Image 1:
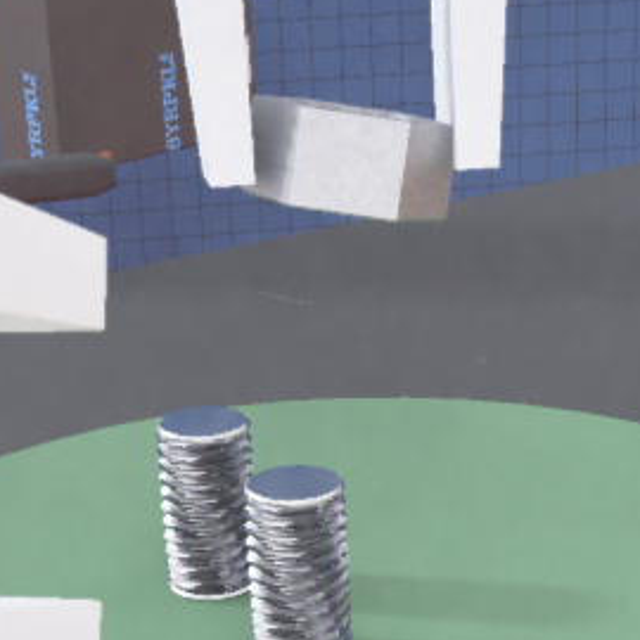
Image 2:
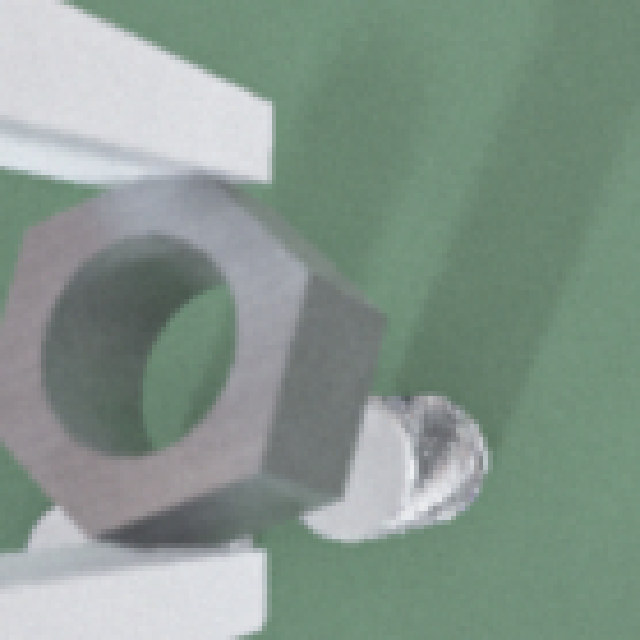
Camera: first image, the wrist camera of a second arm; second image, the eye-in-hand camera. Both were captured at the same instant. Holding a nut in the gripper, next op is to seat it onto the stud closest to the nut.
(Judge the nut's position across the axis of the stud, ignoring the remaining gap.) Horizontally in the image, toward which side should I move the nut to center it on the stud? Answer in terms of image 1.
The left.

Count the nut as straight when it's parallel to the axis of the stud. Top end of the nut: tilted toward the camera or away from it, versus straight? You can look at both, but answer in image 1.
Away

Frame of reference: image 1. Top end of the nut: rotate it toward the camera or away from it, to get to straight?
Toward

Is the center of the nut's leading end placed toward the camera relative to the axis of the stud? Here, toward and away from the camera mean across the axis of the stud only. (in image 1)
yes

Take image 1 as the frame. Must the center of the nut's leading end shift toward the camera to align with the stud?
no

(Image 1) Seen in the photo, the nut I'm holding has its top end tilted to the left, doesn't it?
No

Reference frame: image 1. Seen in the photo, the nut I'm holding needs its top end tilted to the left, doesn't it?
Yes
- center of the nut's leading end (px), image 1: (343, 206)
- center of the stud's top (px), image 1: (294, 482)
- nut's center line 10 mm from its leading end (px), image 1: (356, 112)
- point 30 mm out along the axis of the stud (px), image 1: (280, 228)
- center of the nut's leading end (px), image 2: (231, 383)
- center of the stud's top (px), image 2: (344, 468)
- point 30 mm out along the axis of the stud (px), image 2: (181, 484)
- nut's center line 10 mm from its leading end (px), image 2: (139, 345)
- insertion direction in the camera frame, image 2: [0.25, -0.01, 0.97]
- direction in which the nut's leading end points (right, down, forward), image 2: [0.37, 0.19, 0.91]
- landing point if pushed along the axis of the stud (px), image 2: (401, 389)
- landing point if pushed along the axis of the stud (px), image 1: (354, 492)
